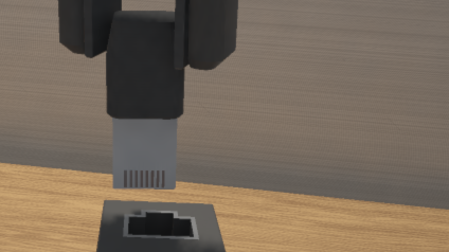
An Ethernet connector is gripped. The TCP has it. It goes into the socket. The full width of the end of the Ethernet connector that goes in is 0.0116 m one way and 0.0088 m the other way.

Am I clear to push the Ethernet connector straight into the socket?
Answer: Not yet. Swing the Ethernet connector's tail end 4 deg further from the camera, pivoting on its tip. Shift the Ethernet connector 3 mm to the right and 3 mm nearer to the camera. Then guide it straight in.
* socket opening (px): [160, 226]
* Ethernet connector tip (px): [144, 181]
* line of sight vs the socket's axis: 62 deg
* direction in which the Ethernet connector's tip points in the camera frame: [-0.01, 0.96, 0.28]
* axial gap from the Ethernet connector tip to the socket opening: 8 mm
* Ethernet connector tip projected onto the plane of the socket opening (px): [142, 219]
